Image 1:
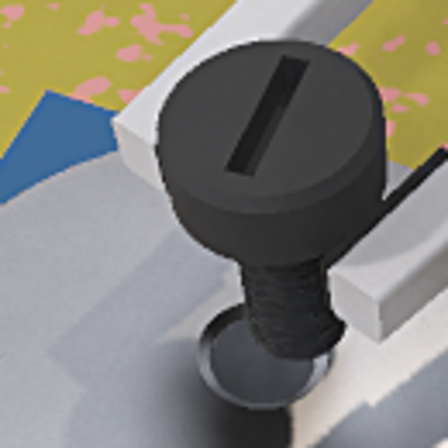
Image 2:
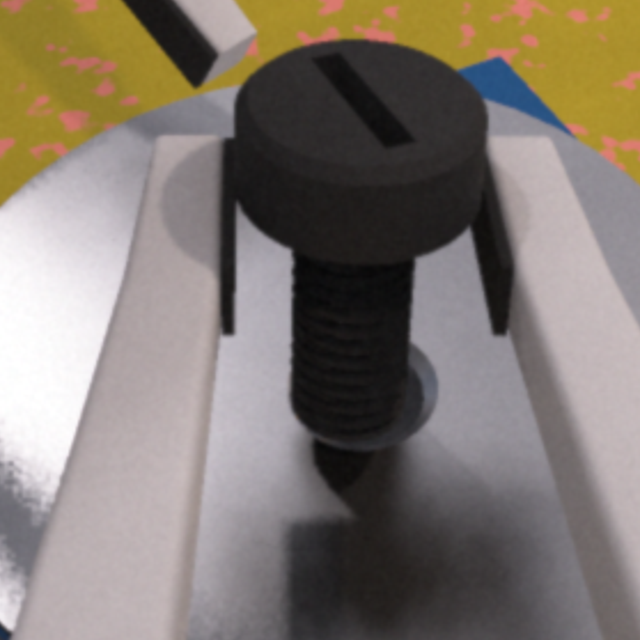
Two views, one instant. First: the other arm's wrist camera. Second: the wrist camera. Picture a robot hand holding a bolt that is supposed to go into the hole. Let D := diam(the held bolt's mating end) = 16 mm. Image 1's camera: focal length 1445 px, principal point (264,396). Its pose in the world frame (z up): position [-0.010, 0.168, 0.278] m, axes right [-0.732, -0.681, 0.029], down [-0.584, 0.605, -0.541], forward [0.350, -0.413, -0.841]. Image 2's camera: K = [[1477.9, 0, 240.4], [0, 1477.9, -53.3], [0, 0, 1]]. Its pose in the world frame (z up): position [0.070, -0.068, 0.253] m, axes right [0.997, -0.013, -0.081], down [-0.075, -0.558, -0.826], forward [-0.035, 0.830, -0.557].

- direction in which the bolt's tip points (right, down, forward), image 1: [0.11, 0.52, 0.85]
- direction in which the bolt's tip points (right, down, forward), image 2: [0.00, 0.89, 0.46]
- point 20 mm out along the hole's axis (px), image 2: (356,286)
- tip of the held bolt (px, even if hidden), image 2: (347,401)
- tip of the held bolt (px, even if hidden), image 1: (299,322)
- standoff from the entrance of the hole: 4.6 mm

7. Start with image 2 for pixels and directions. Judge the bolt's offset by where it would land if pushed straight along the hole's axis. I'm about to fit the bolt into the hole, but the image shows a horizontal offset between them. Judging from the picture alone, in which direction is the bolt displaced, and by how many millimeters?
Left, 2.1 mm.

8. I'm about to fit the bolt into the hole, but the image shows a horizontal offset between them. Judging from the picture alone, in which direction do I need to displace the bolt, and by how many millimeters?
Right, 2.1 mm.
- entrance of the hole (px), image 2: (362,386)
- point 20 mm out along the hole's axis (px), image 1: (266,277)

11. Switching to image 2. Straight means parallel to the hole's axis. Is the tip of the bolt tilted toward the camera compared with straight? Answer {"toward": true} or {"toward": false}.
{"toward": true}

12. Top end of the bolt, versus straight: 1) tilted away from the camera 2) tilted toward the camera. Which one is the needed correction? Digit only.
2
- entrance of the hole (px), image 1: (262,353)
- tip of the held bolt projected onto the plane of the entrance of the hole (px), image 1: (298,339)

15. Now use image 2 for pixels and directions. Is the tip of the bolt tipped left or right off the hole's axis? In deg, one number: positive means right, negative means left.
-5

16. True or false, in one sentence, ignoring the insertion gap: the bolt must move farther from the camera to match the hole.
True, it must move farther from the camera.

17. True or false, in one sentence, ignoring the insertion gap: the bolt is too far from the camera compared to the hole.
False, it is not too far from the camera.
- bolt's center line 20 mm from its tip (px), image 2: (352,285)
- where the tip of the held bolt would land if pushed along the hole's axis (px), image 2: (348,423)

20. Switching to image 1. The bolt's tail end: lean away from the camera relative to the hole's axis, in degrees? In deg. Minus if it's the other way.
-2
